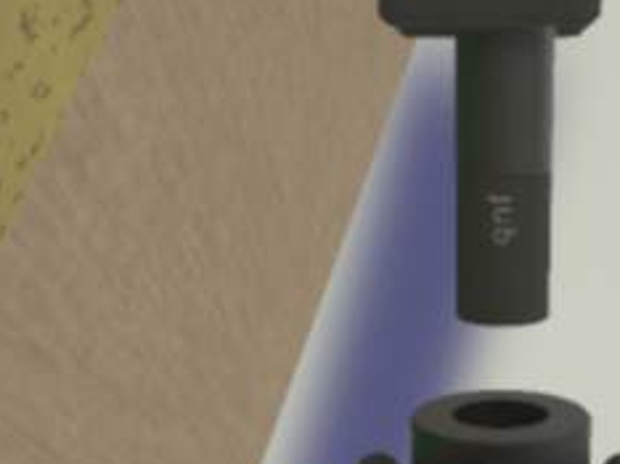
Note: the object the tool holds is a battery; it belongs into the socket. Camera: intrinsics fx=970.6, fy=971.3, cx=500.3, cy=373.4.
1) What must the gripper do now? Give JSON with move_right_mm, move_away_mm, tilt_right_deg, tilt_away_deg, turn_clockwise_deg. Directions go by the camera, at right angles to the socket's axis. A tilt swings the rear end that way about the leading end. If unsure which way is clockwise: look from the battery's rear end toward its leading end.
{"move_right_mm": -0.2, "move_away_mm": -3.9, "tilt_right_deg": 0, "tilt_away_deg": 0, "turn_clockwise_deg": 0}
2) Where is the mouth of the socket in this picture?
(500, 413)
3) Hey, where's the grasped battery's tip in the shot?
(502, 318)
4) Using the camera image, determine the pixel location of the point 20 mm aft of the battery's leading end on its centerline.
(503, 135)
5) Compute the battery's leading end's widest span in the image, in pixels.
90 px
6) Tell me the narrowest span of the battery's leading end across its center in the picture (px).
18 px
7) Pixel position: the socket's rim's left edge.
(451, 413)
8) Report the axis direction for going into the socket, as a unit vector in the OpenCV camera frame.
[0.00, 0.97, 0.26]
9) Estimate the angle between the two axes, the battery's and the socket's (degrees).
1 deg
